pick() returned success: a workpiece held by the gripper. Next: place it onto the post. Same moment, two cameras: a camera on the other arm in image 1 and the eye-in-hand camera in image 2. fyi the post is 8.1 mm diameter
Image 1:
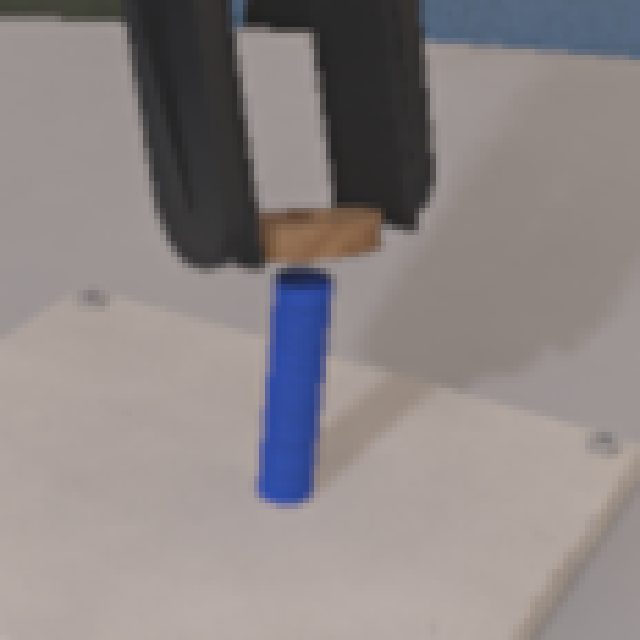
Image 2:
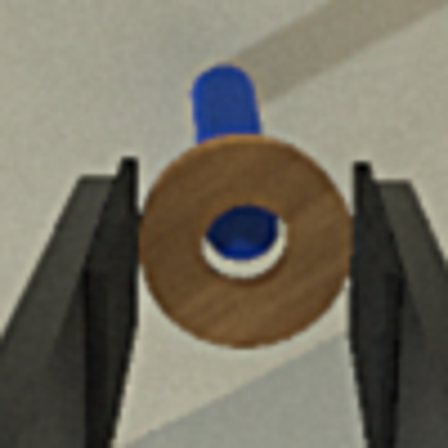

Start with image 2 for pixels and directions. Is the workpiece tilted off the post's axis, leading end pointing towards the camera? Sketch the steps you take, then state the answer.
Leading end at (242,236)
10 mm back along its center line: (252,260)
If it were straight, that would be at (250,287)
The difference has a component of 24.2 px towards the camera
At about 8.35 px/mm, that's 24.2 / 8.35 = 2.9 mm
Its back end leans asin(2.9 / 10) = 17° that way, so its leading end points away from the camera
Answer: no
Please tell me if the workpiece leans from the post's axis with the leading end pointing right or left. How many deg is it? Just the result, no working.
3° left
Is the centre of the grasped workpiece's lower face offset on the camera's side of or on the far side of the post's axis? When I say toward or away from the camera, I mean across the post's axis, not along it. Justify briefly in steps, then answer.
Image 2: leading end at (242,236), post at (242,230)
Image 1: leading end at (299,251), post at (304,277)
Let g be the gap along the axis, d the offset away from image 2's camera, and s the offset to the right in image 2
s ≈ -0.1 mm
In image 2 it looks 0.6 mm out along the axis: 0.52 g + 0.86 d = 0.6
In image 1 it looks 3.4 mm out along the axis: 0.92 g - 0.29 d + 0.27 s = 3.4
Solving: g = 3.3 mm, d = -1.3 mm
Answer: camera's side
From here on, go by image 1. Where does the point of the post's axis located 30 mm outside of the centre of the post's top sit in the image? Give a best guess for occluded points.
(322,66)
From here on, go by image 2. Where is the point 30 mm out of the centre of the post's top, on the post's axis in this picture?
(266,396)
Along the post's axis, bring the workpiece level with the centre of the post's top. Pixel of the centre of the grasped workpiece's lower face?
(240,220)
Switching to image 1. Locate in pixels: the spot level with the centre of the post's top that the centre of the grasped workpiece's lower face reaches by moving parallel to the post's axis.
(297,274)
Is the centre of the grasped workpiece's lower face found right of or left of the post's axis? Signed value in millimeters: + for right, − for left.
-0.9
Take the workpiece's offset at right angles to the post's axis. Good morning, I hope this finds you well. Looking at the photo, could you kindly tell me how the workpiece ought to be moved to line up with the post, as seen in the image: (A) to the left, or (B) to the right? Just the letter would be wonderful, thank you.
B
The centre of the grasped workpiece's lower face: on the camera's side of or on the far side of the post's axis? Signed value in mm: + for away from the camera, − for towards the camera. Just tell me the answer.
0.9
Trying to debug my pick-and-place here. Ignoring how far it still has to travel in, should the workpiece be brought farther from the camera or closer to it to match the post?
Closer
